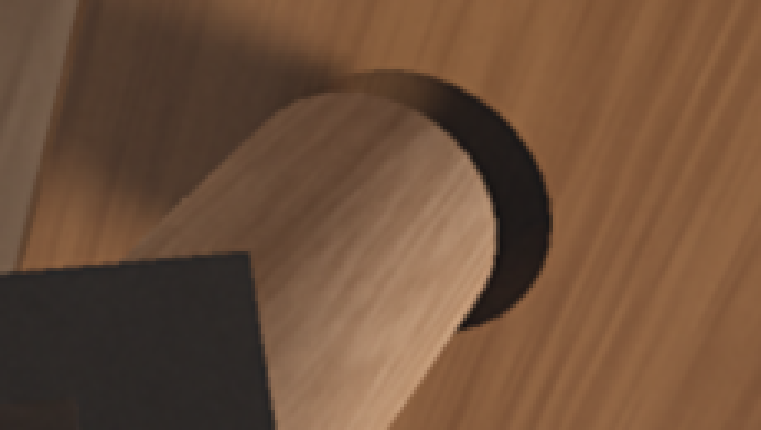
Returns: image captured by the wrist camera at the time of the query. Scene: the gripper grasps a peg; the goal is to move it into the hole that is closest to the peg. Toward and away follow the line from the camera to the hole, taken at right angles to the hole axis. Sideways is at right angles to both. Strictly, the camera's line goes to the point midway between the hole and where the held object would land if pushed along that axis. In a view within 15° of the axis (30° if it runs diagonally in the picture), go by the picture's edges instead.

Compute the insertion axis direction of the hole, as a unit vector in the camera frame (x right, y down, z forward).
[0.45, -0.44, 0.78]
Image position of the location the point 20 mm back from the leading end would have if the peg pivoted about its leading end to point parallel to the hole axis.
[276, 329]
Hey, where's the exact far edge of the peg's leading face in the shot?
[294, 308]
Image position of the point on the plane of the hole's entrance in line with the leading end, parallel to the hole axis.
[368, 210]
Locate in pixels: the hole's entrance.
[406, 205]
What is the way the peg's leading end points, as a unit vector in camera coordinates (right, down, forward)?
[0.46, -0.40, 0.79]
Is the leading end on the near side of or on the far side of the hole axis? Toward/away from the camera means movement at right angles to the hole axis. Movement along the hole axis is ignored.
Far side
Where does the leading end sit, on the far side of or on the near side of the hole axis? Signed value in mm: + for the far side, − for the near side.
3
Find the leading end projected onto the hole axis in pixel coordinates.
[399, 214]
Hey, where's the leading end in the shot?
[361, 219]
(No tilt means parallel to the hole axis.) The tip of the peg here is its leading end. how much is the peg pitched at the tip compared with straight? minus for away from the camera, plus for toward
-2°
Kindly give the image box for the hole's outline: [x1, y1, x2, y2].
[271, 70, 552, 332]
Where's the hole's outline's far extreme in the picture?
[334, 299]
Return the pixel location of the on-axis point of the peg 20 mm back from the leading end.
[275, 320]
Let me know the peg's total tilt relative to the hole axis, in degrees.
2°
